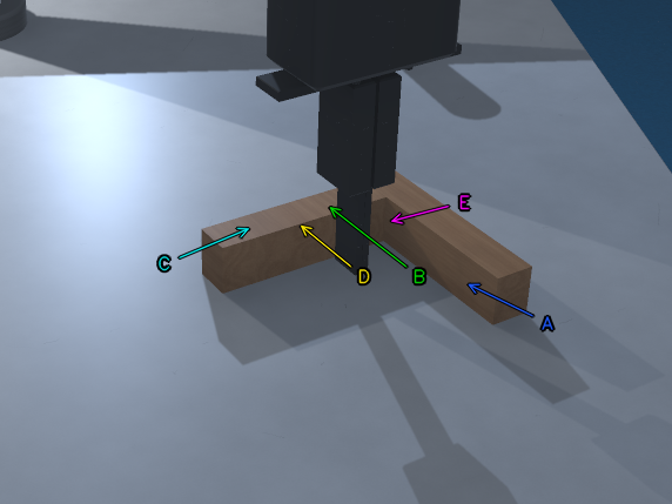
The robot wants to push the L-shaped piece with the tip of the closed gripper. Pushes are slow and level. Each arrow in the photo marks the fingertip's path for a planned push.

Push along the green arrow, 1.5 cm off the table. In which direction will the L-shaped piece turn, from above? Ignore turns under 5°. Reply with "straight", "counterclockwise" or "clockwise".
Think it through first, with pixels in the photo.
The push goes from (406, 266) to (330, 207).
In the photo, it goes mostly left.
The center of mass is at (372, 239).
The push's line passes through the center of mass.
Pushing left, through the center of mass, slides it with almost no turn.
Answer: straight
